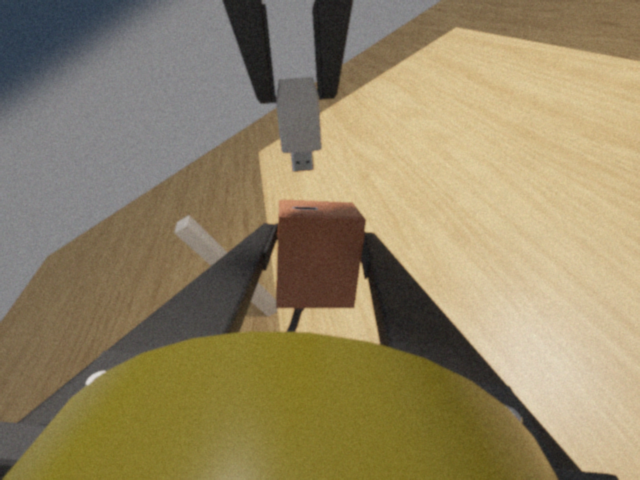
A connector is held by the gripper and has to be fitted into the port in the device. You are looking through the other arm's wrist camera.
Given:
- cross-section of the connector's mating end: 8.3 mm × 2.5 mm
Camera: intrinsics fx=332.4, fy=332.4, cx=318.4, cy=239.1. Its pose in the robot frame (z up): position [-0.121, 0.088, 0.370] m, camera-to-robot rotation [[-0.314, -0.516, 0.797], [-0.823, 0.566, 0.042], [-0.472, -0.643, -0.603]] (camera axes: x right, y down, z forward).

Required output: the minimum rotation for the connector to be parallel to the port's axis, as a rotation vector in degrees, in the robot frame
[8, -1, -3]

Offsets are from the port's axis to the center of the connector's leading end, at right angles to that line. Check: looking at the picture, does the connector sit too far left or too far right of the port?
Too far left

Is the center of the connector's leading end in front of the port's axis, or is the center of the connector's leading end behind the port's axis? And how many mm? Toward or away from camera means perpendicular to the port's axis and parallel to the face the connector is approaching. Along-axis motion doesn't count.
in front, 2.0 mm

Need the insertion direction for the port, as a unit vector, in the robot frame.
[-0.16, 0.60, -0.78]

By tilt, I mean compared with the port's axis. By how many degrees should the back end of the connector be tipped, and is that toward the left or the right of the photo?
8.1°, toward the right.

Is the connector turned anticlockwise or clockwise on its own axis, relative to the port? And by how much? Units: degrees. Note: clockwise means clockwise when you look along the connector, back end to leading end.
clockwise, 1.0 degrees

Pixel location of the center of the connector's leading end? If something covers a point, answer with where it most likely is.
(303, 170)

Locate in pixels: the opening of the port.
(305, 208)

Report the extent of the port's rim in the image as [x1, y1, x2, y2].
[294, 206, 316, 209]

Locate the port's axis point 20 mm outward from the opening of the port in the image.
(308, 156)

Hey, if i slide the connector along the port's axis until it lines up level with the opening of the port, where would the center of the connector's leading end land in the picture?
(301, 209)
